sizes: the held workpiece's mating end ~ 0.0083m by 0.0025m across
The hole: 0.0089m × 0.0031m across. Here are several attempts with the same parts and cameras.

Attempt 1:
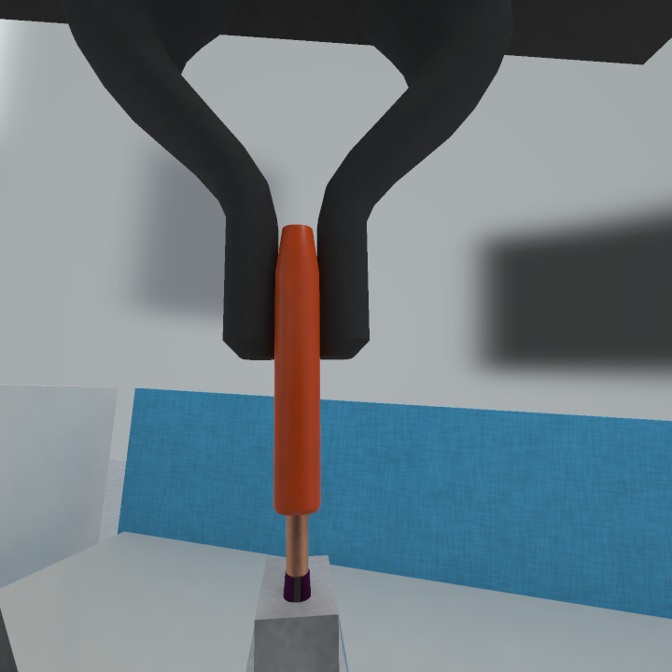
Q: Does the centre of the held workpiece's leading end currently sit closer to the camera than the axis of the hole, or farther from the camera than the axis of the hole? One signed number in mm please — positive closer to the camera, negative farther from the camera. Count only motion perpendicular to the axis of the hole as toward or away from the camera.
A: 0
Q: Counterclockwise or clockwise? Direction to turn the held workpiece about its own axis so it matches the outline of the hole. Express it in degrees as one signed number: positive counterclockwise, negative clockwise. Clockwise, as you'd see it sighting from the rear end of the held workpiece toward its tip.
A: 0.0
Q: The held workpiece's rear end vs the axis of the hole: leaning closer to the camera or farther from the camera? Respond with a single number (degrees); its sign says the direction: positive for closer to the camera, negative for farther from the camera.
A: 0.0
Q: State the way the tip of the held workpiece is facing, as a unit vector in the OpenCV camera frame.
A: [0.01, 0.99, -0.13]

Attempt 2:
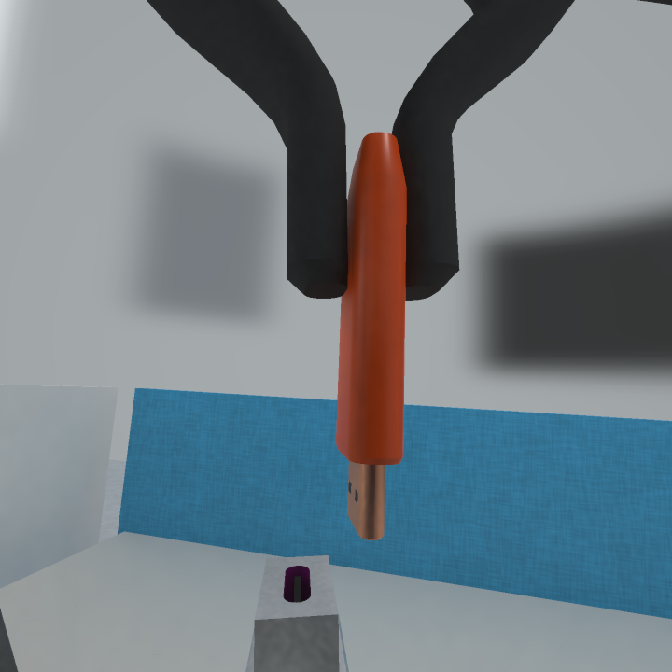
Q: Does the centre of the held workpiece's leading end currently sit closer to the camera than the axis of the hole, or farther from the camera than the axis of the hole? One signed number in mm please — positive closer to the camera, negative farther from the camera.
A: +8
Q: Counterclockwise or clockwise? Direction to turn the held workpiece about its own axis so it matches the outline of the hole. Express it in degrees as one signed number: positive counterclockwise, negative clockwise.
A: -2.5
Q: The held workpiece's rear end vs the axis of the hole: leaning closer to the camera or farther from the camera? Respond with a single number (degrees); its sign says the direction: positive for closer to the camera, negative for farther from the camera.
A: -0.3
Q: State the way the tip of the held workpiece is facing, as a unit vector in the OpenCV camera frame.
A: [-0.04, 0.99, -0.14]

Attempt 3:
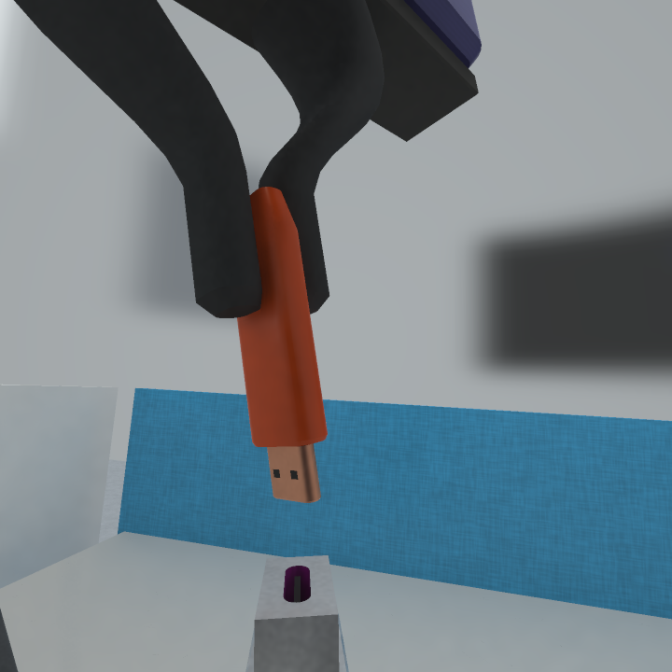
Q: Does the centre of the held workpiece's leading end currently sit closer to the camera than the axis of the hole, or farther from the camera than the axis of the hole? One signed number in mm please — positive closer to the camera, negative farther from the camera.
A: -2
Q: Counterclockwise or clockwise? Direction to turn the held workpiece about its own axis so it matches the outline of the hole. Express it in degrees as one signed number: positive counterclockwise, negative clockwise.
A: -39.3
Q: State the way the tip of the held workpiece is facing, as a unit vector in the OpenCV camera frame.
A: [0.15, 0.98, -0.12]

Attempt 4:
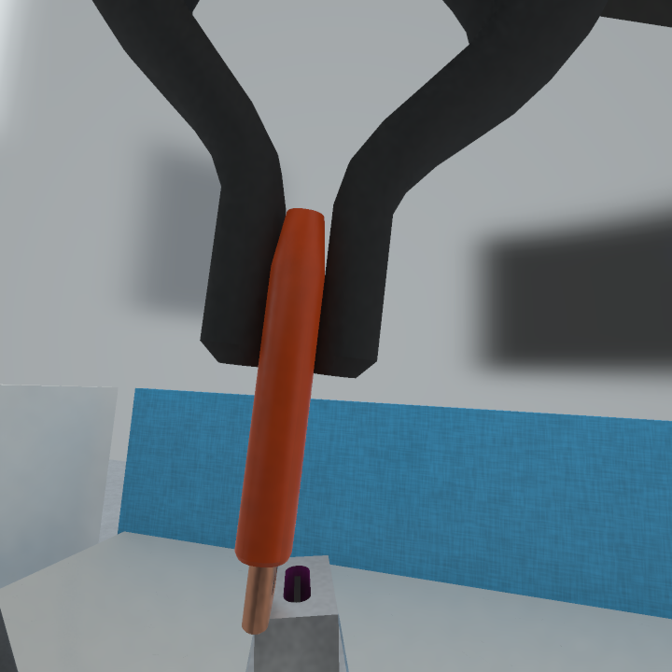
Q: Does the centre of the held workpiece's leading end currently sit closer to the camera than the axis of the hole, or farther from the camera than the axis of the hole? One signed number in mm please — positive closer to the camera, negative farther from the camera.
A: +6
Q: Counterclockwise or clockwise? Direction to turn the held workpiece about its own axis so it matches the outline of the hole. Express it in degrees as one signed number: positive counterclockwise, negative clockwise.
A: +2.4
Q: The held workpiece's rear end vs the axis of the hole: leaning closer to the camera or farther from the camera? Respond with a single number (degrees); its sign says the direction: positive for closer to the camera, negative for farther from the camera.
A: +5.0
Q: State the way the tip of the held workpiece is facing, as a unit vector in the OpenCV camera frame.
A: [-0.12, 0.99, -0.06]

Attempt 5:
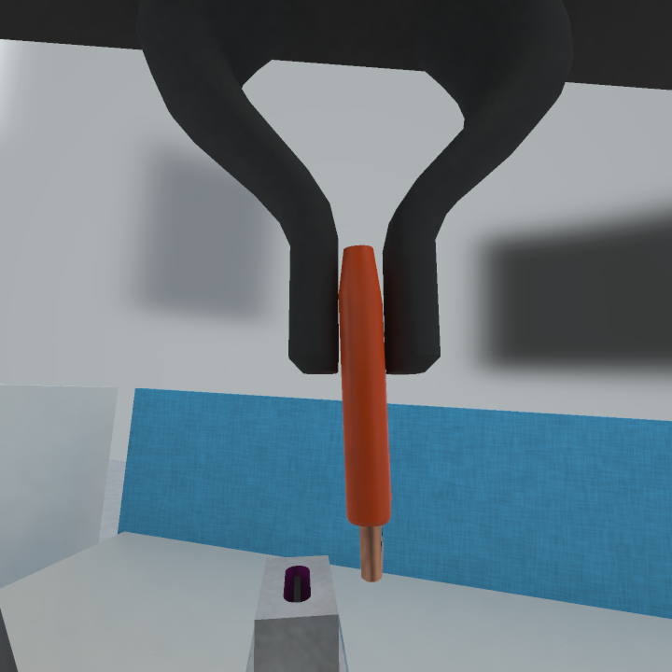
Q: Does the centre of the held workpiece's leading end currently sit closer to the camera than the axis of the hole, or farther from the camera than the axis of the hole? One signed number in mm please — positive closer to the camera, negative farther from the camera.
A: -3
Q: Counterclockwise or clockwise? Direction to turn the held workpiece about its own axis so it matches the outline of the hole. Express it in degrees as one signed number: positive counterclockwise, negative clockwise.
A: +13.8
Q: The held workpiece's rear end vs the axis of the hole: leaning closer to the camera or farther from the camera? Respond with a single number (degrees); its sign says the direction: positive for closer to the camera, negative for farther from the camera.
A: +2.6
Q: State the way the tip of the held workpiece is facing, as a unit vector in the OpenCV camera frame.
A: [0.03, 1.00, -0.09]

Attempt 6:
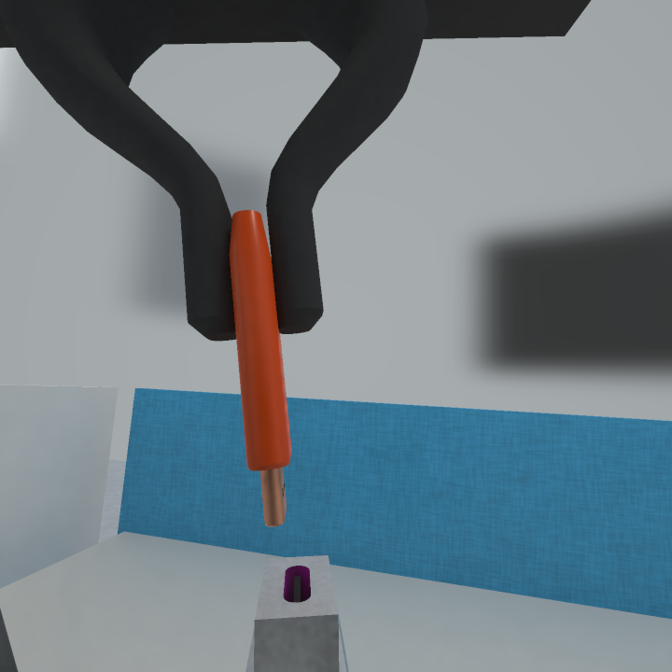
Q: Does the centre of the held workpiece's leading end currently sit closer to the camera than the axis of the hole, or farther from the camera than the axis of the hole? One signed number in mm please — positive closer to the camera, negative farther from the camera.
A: -4
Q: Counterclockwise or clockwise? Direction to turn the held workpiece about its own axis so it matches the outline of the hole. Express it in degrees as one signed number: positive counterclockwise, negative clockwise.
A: 0.0
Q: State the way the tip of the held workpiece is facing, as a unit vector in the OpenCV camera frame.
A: [0.12, 0.98, -0.13]

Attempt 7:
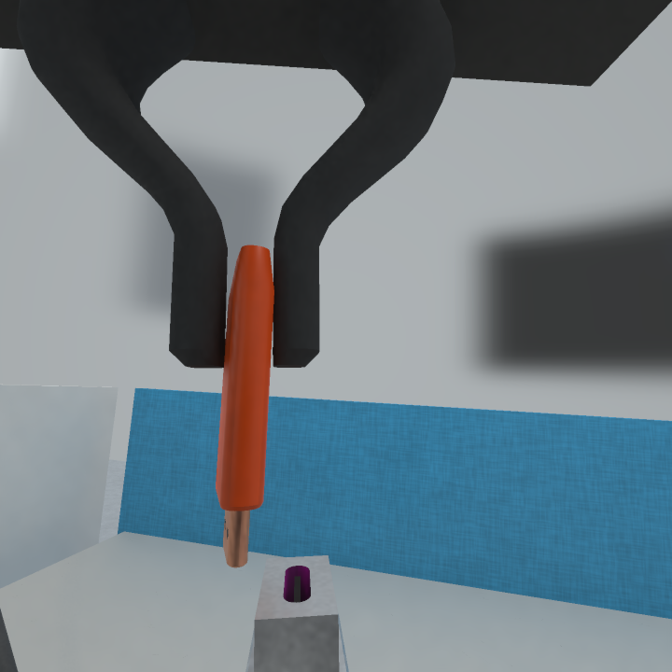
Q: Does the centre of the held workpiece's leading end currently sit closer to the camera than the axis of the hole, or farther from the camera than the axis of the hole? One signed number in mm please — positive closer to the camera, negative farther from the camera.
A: -6
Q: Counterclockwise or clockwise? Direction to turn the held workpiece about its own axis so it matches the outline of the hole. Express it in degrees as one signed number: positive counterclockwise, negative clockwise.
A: -15.4
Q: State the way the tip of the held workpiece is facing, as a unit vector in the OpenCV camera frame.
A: [-0.03, 0.99, -0.14]

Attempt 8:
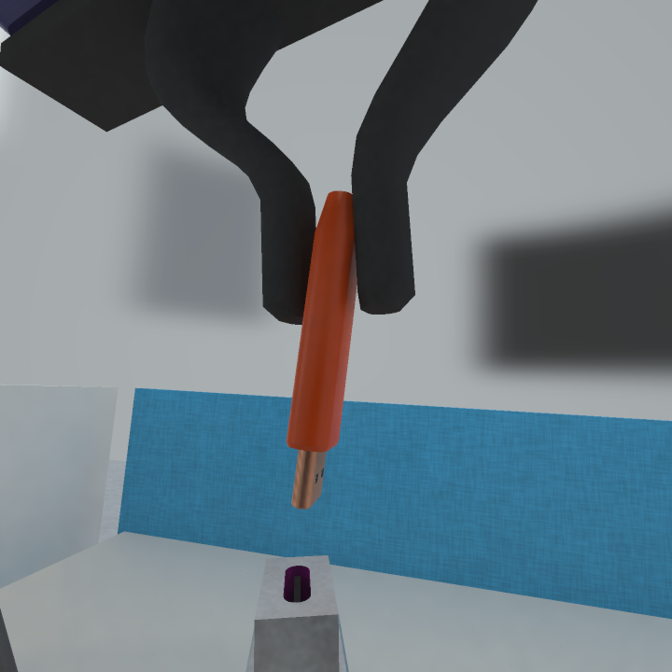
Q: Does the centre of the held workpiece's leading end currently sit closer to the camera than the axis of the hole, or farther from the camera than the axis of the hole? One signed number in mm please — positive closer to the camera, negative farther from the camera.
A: -3
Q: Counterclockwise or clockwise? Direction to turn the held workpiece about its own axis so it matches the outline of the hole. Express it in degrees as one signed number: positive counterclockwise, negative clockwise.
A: +14.5
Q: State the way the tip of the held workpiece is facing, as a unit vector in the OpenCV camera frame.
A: [-0.12, 0.98, -0.14]
